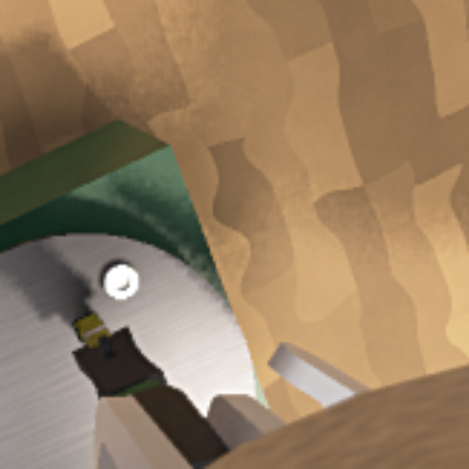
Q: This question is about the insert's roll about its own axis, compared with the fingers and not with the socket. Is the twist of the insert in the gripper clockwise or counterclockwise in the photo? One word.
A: counterclockwise
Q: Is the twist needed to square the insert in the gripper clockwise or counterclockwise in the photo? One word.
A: clockwise
